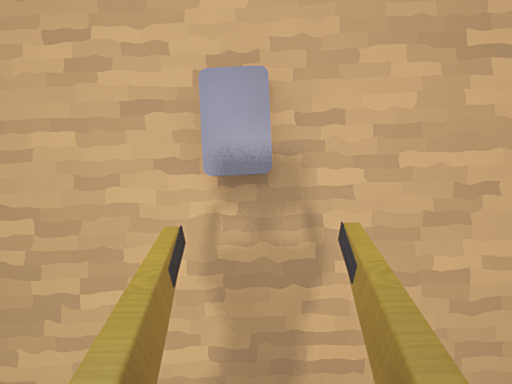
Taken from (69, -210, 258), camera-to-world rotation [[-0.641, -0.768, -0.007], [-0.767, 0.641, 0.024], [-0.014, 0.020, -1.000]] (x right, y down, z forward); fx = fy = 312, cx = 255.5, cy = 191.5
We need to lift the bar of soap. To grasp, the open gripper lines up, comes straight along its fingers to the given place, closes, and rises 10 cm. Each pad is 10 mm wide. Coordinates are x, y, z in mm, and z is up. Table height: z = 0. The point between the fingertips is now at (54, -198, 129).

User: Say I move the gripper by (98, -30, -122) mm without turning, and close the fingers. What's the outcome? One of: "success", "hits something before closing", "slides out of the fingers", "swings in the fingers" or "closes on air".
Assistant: hits something before closing

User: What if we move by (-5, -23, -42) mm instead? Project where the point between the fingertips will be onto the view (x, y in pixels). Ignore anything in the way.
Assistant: (298, 200)

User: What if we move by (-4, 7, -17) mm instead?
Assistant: (255, 243)
